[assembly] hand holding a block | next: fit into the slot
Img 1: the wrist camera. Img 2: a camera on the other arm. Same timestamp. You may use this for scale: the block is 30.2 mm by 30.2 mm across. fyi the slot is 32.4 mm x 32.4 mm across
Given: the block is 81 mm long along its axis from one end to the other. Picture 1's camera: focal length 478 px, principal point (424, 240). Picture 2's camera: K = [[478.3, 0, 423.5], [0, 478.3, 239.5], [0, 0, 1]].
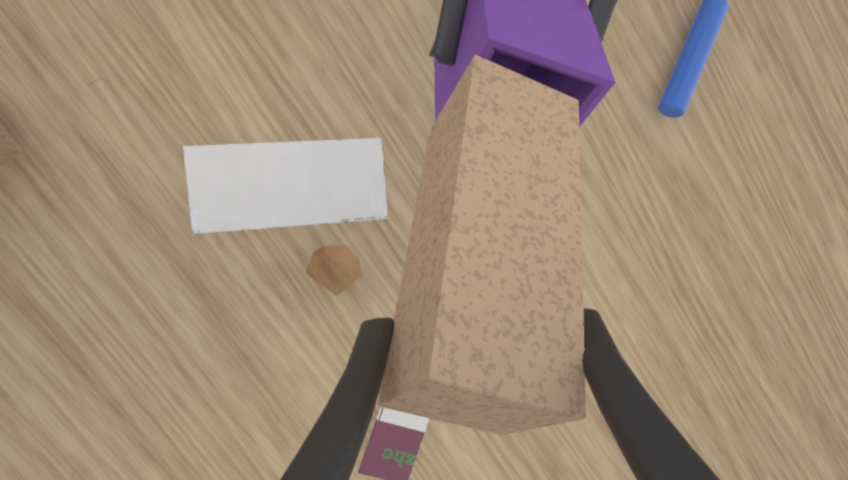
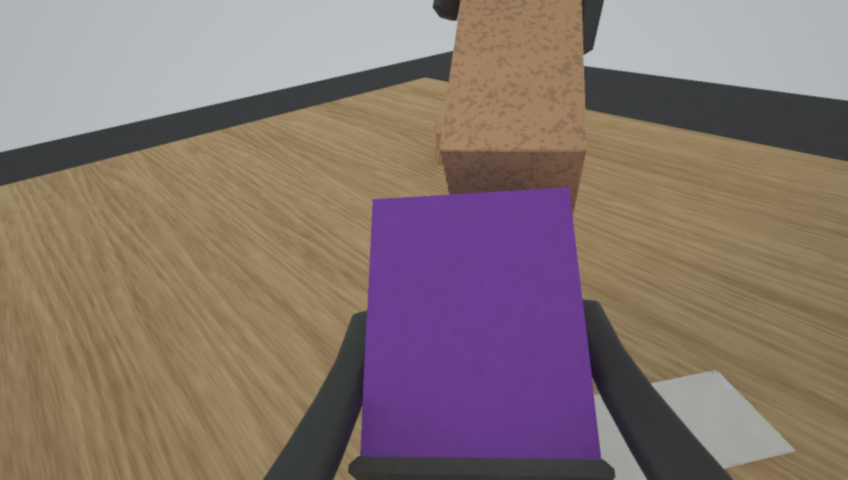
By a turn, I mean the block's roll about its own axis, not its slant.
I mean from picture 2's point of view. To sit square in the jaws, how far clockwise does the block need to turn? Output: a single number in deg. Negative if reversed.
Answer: +28

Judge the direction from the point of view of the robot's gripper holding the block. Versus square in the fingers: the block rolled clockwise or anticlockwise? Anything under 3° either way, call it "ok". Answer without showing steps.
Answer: Clockwise

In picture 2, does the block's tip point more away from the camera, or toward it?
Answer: Toward
